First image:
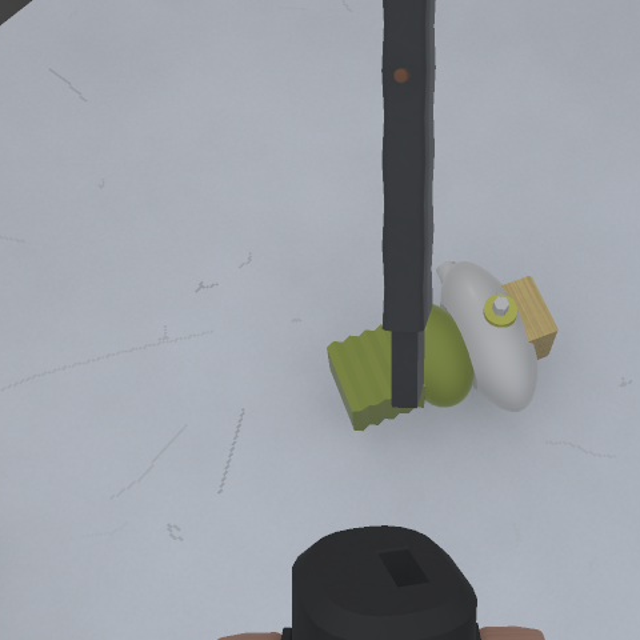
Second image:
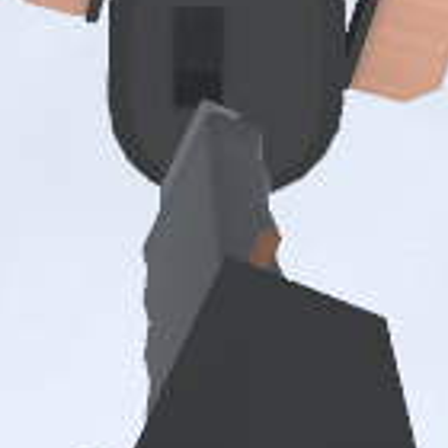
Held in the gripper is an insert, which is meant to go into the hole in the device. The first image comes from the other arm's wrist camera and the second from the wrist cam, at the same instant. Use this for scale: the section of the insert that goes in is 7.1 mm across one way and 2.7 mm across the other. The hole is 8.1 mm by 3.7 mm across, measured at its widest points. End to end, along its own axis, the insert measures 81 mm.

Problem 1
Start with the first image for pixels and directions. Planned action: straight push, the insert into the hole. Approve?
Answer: Not yet. Twist the insert 24.1 degrees counterclockwise, as seen from its rear end. Then push it straight in.

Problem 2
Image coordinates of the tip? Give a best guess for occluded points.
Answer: (408, 396)

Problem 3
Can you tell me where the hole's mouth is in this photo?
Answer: (403, 565)

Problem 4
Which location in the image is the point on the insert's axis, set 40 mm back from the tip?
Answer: (410, 7)

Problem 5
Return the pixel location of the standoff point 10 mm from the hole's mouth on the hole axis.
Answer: (406, 482)

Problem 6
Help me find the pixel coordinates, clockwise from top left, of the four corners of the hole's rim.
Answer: (377, 551), (408, 546), (430, 580), (398, 585)

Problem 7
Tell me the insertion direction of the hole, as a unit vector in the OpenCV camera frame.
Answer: [-0.05, 0.97, 0.24]

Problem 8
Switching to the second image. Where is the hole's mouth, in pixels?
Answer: (198, 59)

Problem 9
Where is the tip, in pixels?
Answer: (198, 149)

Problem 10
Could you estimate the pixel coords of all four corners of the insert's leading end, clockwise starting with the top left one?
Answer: (202, 96), (237, 111), (194, 200), (159, 186)

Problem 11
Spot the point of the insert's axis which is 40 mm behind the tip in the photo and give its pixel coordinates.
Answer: (220, 397)

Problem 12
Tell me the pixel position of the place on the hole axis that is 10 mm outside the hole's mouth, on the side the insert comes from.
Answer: (197, 102)

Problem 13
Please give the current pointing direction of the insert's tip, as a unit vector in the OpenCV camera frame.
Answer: [-0.15, -0.15, 0.98]

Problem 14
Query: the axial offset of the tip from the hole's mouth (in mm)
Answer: 20.1 mm

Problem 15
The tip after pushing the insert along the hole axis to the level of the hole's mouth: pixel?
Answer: (199, 58)

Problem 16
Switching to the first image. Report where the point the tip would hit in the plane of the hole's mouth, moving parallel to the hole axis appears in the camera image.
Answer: (402, 566)
